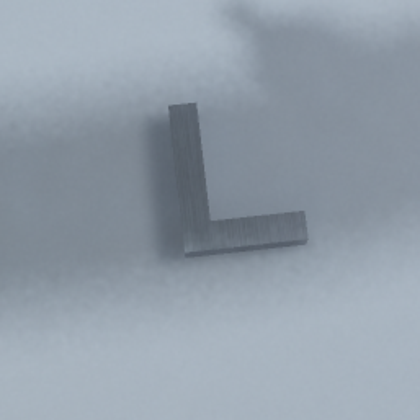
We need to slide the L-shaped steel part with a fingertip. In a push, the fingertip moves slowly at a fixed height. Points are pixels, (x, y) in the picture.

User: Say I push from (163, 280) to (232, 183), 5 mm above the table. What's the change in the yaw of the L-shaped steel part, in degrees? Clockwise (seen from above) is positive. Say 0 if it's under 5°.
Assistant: -12
